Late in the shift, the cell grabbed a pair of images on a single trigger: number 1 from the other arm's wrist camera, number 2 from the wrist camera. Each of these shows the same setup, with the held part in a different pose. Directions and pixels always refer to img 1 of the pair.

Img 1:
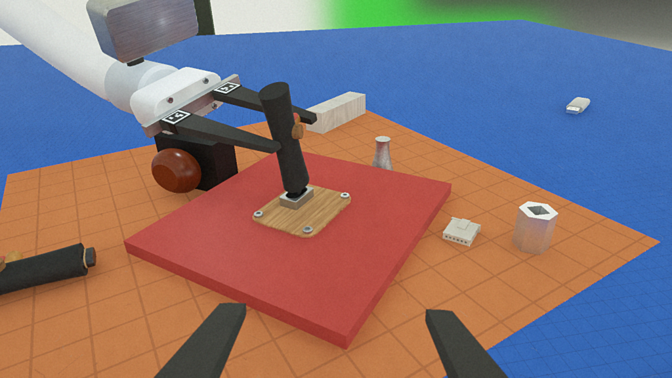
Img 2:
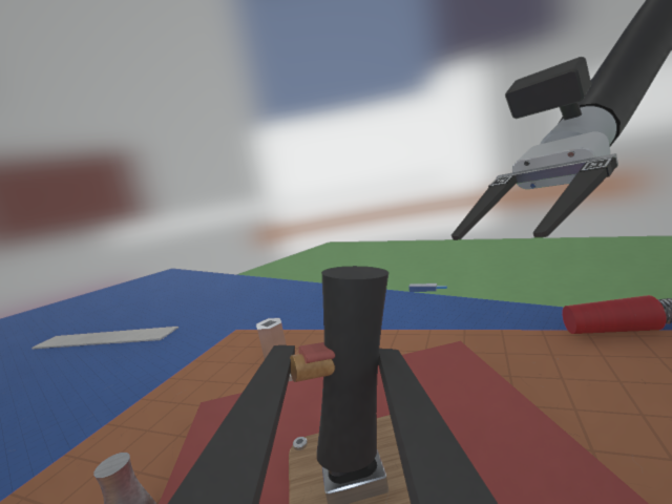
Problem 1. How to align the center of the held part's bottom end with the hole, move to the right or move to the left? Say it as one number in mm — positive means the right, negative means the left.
-1
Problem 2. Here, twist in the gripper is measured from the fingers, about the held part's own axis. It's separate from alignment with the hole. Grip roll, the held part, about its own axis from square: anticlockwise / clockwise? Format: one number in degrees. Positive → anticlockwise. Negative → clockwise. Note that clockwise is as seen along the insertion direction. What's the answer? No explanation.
24
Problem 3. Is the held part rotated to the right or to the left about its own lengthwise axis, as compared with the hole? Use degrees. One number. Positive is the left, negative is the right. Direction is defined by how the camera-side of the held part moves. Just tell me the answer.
-16
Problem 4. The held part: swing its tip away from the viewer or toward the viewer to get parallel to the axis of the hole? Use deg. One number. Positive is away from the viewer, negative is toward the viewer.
-9
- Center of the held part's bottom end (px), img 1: [298, 188]
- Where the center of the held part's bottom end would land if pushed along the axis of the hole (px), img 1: [298, 191]

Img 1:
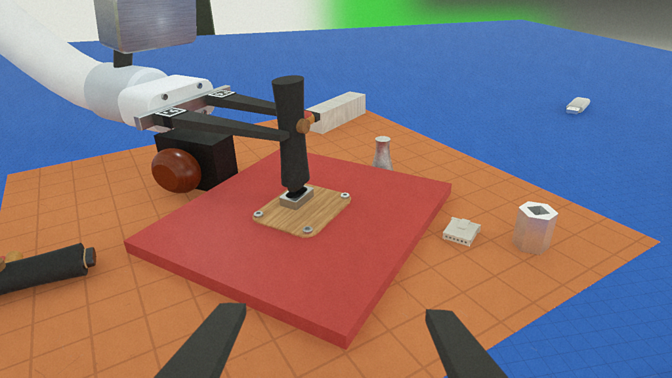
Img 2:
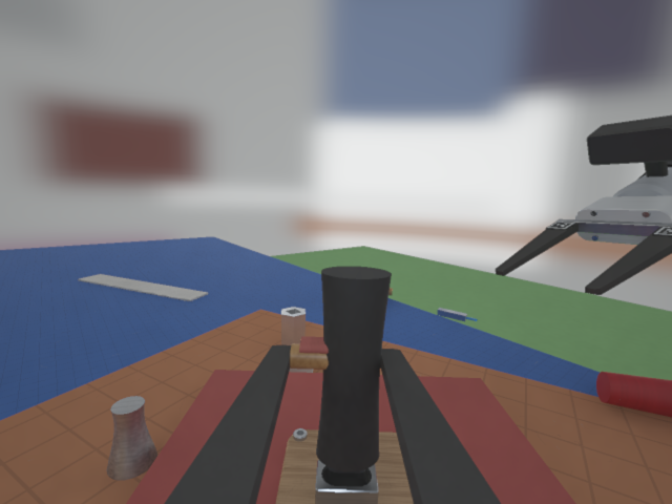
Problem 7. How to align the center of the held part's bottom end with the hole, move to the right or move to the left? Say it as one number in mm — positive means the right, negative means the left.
0
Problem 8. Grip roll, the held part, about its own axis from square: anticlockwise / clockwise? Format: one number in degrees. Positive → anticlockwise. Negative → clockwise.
0
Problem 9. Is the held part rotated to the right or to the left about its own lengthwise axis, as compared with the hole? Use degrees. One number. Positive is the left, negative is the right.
0
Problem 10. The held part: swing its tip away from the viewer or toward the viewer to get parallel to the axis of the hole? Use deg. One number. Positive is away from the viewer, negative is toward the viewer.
0
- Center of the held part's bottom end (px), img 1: [296, 187]
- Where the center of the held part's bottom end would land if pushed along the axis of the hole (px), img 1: [296, 192]

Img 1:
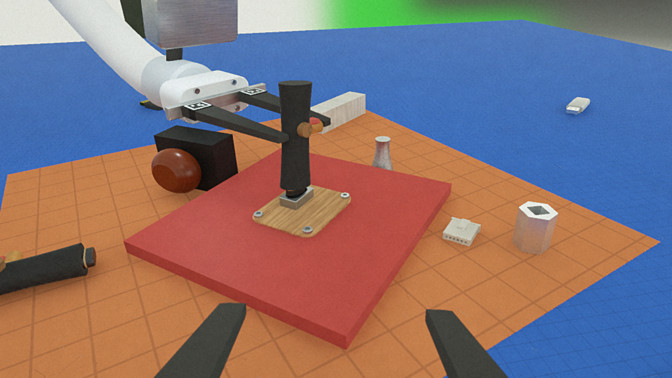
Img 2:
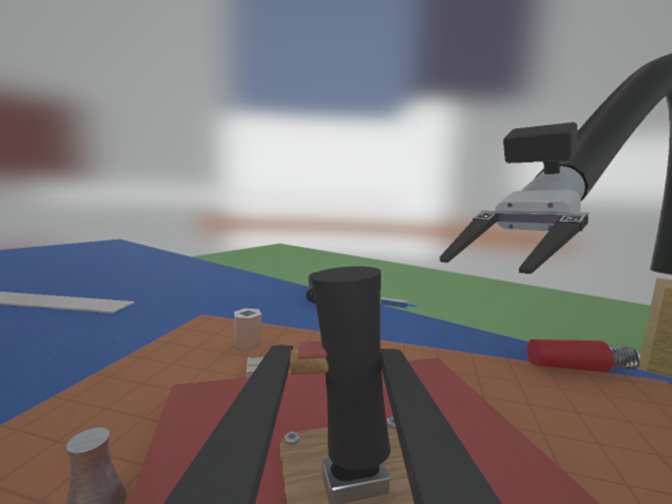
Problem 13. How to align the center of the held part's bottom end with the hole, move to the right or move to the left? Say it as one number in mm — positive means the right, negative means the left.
1
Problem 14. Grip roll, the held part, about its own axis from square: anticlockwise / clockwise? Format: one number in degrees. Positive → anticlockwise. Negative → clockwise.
0
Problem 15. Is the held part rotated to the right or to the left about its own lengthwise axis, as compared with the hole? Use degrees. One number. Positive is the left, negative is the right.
15
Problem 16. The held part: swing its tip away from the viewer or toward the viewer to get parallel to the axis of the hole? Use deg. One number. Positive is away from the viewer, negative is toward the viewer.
5
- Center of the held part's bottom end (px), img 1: [295, 192]
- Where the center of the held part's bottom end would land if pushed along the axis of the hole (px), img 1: [295, 193]

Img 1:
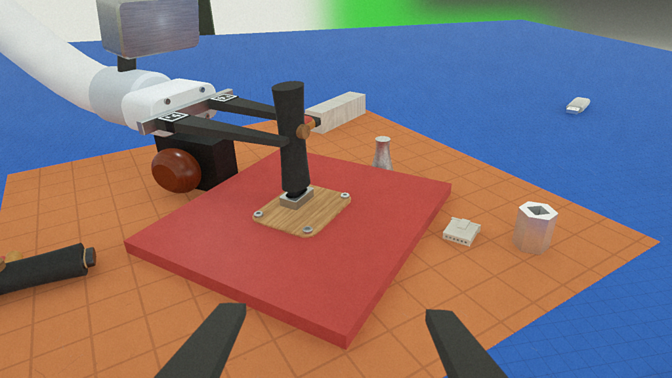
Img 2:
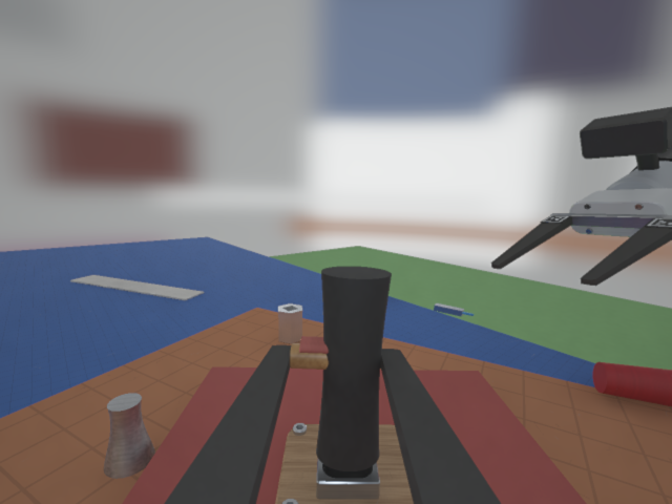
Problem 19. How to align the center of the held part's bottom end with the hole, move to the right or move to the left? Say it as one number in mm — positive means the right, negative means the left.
0
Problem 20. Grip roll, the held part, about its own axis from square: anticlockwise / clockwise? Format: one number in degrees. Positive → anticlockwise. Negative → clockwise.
0
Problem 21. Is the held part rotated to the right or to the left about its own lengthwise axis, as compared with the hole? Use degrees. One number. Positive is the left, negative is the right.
1
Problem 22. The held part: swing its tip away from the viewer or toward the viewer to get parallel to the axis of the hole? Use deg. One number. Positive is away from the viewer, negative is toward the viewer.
0
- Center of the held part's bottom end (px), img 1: [296, 191]
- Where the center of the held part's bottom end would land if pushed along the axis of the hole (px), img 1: [296, 192]
